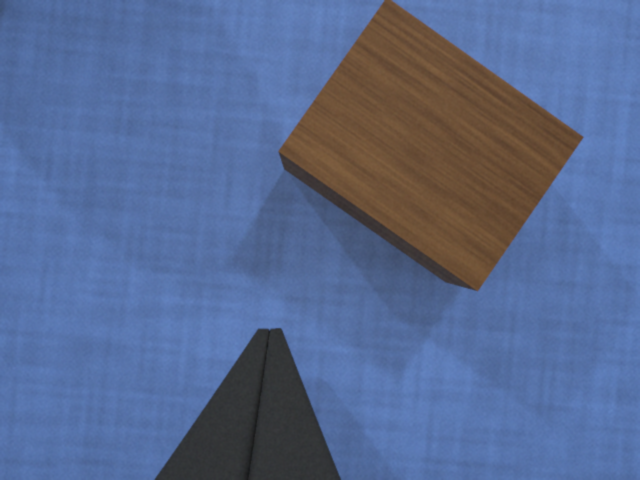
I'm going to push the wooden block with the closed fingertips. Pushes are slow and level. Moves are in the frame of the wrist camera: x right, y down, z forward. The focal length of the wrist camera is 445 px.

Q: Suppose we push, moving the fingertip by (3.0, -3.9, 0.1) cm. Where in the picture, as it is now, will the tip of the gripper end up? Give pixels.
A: (386, 194)

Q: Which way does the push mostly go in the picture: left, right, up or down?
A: up

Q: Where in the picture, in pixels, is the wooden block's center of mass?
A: (419, 154)

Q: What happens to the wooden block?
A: It slides along with almost no turn.
